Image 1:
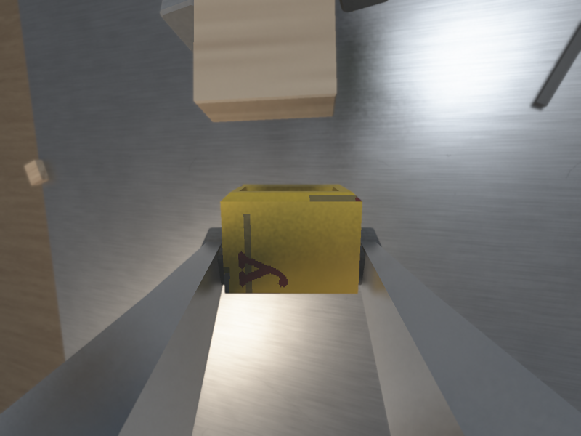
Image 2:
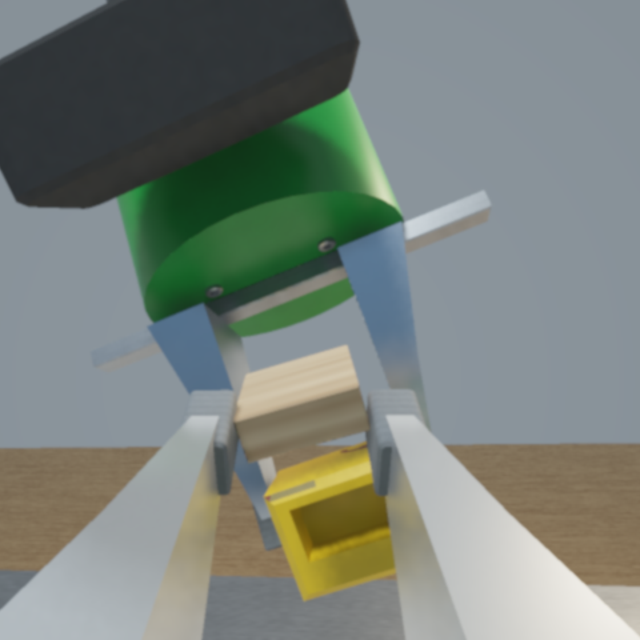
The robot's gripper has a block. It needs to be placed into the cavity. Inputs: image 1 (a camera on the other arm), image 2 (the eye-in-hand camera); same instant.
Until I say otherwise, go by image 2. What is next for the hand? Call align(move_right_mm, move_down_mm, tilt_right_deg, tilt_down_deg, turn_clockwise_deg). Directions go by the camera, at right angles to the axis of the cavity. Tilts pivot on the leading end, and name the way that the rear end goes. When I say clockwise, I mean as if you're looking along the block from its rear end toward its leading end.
align(9.8, 33.8, -6, -13, -5)

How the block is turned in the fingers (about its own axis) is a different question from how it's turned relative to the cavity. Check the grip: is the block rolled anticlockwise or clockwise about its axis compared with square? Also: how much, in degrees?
17° anticlockwise
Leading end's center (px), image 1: (268, 110)
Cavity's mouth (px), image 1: (289, 188)
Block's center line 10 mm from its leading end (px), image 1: (267, 47)
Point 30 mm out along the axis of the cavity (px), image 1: (289, 72)
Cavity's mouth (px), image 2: (351, 519)
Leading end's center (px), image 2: (301, 377)
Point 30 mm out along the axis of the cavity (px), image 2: (348, 577)
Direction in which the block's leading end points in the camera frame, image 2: [0.03, -0.32, 0.95]
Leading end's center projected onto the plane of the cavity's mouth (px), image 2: (309, 371)
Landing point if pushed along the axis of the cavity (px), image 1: (269, 210)

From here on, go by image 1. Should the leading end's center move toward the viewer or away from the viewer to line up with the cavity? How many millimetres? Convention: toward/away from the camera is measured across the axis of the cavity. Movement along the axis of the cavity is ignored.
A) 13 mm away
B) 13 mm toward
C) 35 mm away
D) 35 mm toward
C

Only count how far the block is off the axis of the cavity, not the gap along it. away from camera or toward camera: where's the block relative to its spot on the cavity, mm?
toward camera, 35 mm
